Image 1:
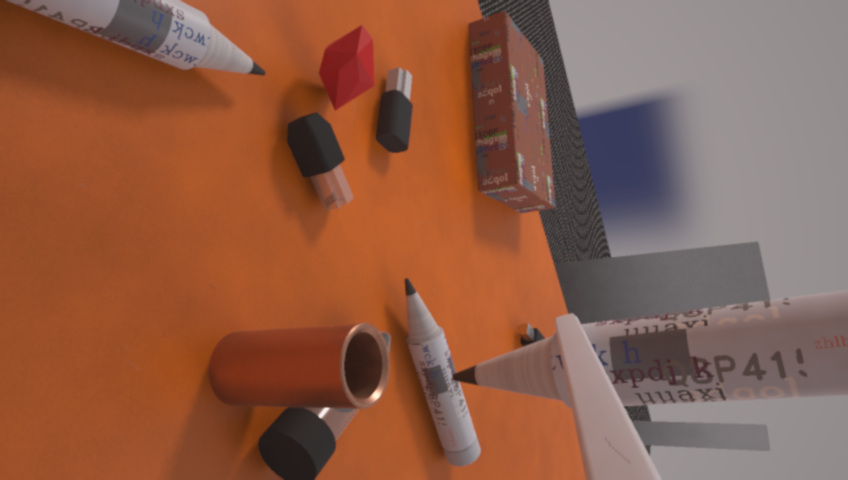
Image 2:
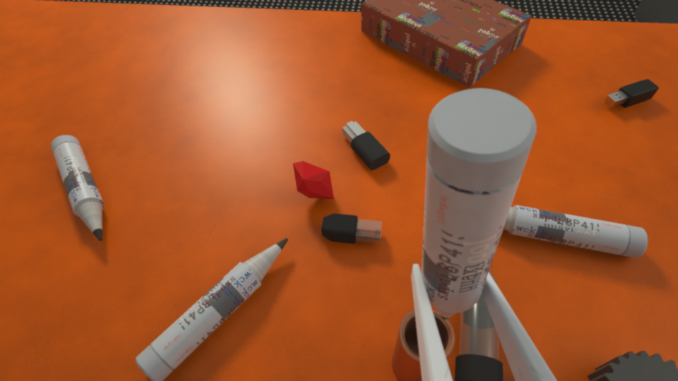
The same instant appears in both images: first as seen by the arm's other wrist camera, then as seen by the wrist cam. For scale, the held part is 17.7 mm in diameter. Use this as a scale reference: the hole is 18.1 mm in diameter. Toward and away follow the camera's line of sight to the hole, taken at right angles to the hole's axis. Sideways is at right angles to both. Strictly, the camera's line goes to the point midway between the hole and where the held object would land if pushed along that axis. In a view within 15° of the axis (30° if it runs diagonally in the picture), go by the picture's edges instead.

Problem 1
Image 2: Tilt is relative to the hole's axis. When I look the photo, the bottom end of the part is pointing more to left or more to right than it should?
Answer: right
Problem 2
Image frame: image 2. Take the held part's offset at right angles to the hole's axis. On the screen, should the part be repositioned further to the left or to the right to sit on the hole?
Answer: It should be repositioned further to the left.
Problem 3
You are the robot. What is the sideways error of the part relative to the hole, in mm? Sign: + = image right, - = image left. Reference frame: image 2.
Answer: +3 mm
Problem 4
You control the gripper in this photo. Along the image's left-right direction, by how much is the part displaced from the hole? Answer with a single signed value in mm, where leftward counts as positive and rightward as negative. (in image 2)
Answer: -3 mm
